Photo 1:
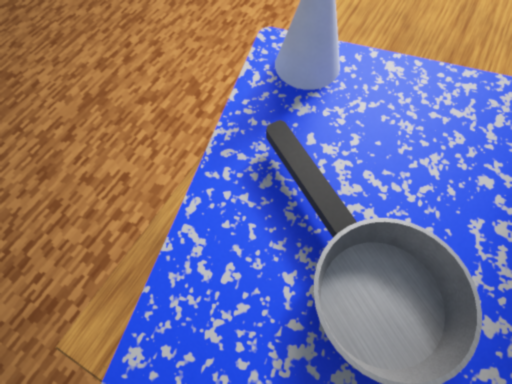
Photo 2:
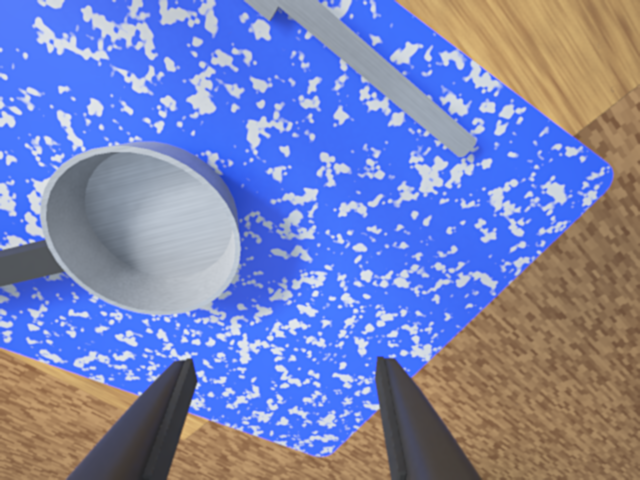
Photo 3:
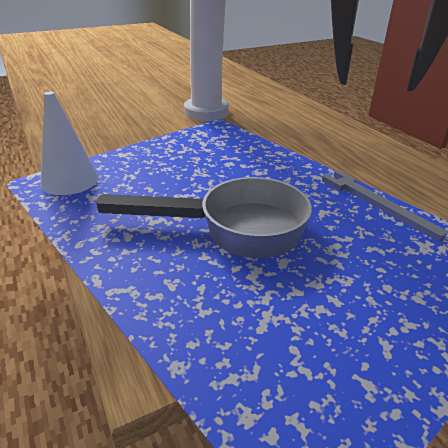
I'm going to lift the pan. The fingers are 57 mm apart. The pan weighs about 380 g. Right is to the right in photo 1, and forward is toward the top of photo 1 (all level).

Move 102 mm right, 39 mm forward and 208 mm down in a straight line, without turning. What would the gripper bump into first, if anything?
The wrench
